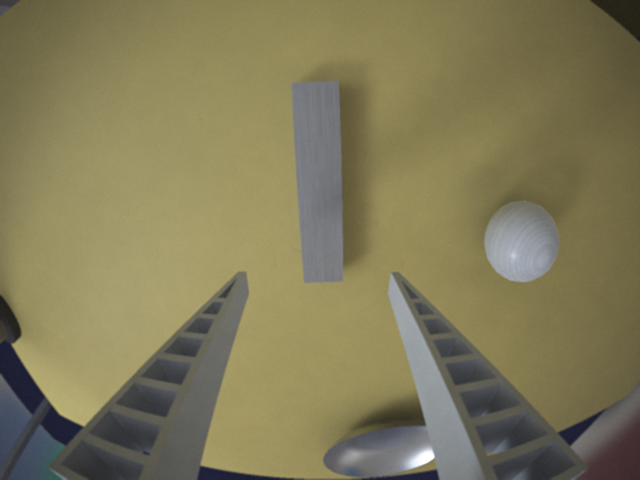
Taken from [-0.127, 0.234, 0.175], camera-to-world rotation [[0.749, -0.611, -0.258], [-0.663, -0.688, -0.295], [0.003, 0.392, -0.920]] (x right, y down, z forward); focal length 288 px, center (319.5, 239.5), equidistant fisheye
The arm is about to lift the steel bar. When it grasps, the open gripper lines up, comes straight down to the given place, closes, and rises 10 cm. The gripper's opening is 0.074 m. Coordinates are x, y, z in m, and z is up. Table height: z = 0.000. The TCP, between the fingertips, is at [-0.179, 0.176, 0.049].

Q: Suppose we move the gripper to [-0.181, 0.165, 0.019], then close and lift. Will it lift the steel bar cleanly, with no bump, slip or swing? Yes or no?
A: No
